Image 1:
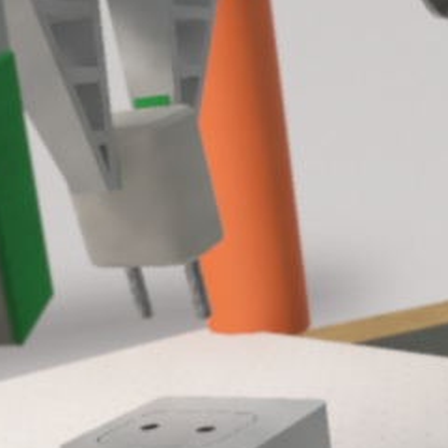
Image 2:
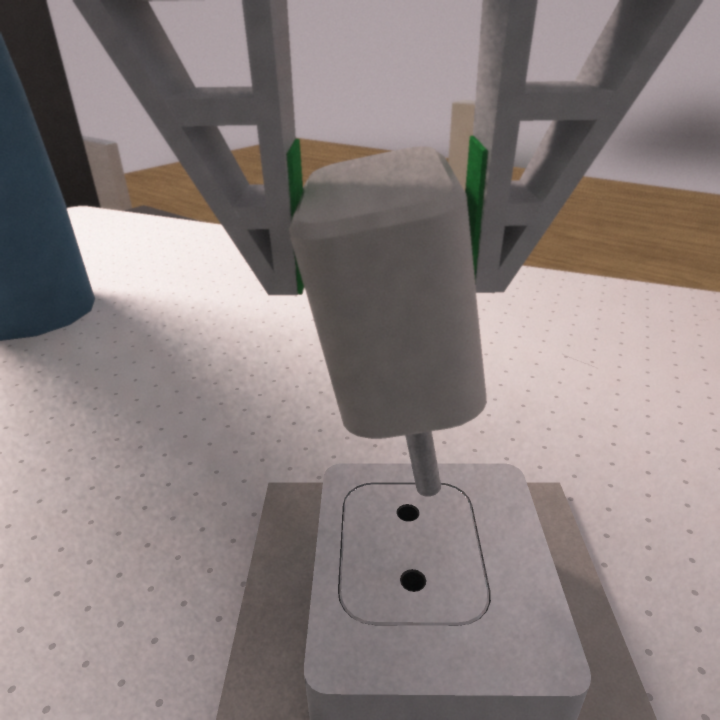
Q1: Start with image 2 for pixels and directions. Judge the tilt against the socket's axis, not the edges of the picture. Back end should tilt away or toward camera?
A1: away

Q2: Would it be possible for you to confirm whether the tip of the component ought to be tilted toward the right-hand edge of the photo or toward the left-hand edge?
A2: It ought to be tilted toward the left-hand edge.

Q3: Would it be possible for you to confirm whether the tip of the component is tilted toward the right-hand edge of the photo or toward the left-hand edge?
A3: It is tilted toward the right-hand edge.

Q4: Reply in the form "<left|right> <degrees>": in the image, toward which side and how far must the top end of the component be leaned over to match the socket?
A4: right 10

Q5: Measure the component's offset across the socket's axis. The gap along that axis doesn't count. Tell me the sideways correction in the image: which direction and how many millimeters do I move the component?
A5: Left, 1.8 mm

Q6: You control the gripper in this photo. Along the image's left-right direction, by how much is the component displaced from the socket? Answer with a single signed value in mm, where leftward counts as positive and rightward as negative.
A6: -1.8 mm

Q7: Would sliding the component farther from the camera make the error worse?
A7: No

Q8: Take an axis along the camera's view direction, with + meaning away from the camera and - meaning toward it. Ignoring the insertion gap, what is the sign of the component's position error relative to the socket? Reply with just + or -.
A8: -
